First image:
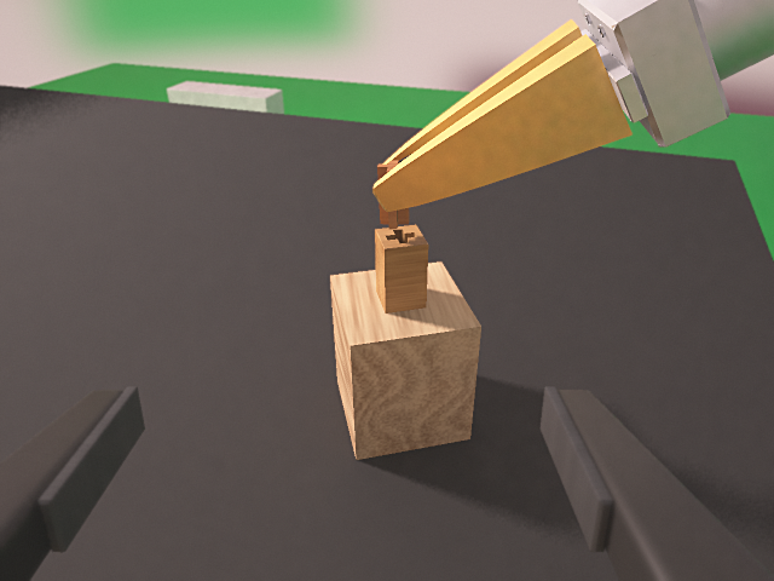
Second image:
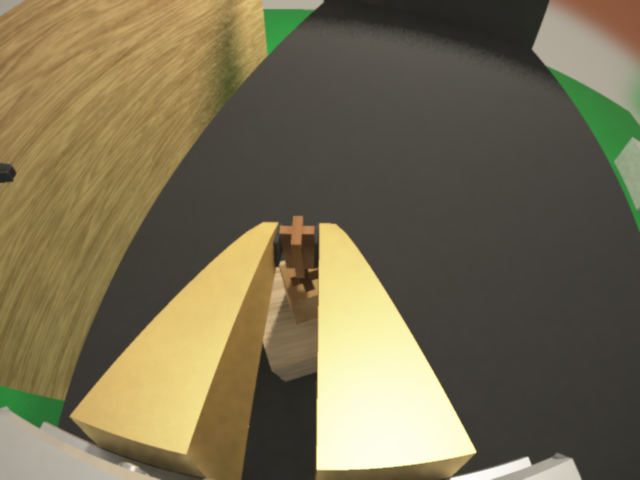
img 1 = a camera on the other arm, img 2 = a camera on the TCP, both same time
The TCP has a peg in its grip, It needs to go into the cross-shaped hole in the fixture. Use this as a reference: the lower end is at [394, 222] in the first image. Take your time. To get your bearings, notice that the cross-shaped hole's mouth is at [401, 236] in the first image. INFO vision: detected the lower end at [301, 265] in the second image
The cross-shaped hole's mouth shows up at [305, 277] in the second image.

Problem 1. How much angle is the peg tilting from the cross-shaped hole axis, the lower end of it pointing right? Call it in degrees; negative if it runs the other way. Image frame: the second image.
0

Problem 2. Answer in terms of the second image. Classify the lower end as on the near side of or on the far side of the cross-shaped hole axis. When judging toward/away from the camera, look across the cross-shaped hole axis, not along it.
far side

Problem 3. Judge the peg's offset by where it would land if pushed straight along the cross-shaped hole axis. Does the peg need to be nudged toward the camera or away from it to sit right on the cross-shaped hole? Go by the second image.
Toward it

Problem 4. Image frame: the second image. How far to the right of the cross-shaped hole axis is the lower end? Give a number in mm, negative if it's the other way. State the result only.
-1.8

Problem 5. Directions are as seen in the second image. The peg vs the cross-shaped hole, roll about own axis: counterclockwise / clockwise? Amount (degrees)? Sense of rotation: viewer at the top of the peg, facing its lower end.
clockwise, 20 degrees

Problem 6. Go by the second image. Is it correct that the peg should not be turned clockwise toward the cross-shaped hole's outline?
Yes

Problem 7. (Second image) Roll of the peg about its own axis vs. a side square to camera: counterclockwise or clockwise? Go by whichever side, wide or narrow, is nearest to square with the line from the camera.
clockwise
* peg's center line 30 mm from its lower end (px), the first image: [392, 168]
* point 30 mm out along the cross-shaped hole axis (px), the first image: [401, 183]
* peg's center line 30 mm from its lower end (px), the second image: [297, 231]
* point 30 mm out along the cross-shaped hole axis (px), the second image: [303, 250]
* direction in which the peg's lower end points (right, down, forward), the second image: [0.00, 0.55, 0.83]
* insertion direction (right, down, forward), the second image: [-0.01, 0.52, 0.85]
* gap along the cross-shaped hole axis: 8.9 mm
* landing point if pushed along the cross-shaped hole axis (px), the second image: [301, 272]
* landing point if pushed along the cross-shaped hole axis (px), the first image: [394, 237]
